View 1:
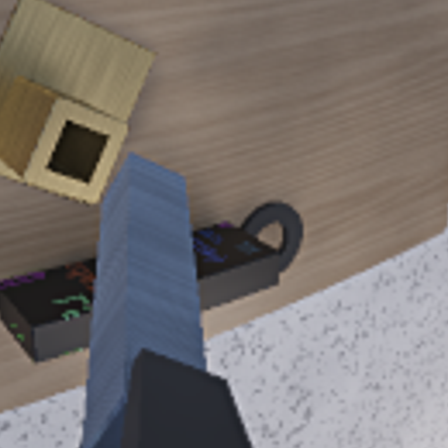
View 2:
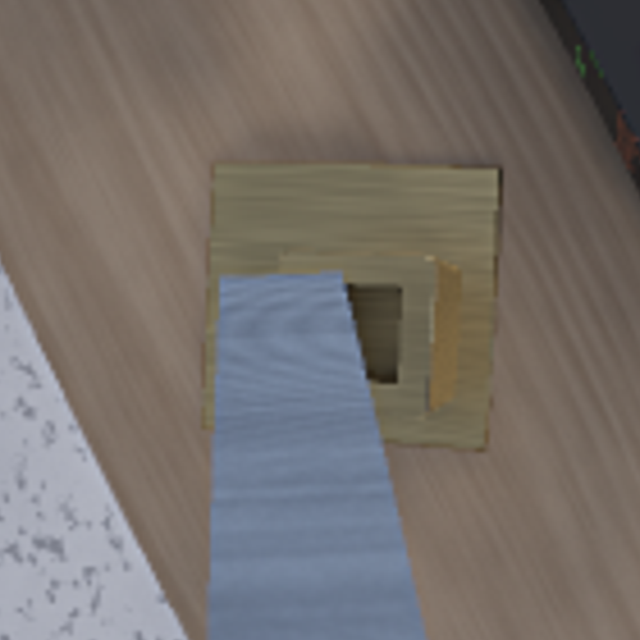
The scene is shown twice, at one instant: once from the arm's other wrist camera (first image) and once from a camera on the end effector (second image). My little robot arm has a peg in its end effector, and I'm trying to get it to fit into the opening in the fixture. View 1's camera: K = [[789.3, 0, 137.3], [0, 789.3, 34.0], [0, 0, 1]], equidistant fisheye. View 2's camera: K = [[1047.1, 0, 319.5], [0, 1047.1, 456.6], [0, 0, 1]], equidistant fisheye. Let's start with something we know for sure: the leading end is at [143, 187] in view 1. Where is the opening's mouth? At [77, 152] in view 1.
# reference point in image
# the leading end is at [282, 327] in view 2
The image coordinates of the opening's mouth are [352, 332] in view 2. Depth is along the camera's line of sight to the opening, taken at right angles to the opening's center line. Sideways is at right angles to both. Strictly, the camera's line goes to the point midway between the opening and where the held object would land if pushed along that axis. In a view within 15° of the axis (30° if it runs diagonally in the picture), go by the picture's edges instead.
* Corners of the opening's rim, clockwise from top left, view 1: [66, 119], [110, 136], [89, 184], [44, 169]
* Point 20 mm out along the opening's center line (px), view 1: [106, 170]
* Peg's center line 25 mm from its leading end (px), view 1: [143, 231]
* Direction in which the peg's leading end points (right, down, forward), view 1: [0.00, -0.28, 0.96]
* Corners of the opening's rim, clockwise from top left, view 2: [308, 282], [402, 286], [397, 384], [303, 377]
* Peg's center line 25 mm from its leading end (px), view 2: [290, 411]
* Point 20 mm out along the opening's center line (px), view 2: [324, 335]
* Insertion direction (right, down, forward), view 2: [0.26, -0.13, 0.96]
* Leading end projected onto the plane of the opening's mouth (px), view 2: [345, 324]
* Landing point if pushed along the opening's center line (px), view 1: [83, 149]
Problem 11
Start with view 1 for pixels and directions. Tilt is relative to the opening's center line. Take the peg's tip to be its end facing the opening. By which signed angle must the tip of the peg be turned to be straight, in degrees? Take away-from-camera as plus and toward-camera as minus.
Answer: -20°
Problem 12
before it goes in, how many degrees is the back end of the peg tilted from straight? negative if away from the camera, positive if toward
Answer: +20°
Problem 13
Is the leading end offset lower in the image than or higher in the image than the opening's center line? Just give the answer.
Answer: Higher
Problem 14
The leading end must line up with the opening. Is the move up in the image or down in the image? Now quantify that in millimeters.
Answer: 1.7 mm down
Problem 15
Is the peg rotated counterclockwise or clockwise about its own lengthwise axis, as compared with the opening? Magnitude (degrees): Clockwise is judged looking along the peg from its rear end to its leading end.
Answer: 1° counterclockwise
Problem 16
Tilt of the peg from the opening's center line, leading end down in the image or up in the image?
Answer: Up
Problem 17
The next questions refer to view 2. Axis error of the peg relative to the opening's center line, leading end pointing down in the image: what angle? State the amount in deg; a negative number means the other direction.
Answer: -24
